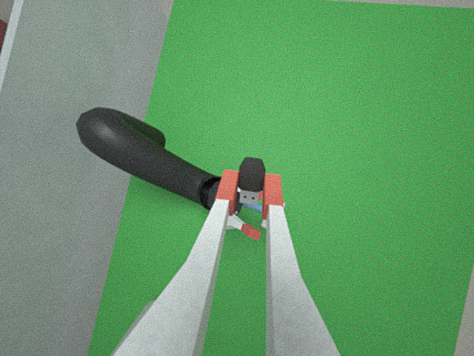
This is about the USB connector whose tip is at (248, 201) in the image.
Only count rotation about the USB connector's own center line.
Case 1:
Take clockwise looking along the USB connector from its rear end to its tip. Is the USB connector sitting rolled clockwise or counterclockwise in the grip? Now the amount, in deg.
Clockwise, 4°
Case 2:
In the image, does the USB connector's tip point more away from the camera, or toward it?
Away
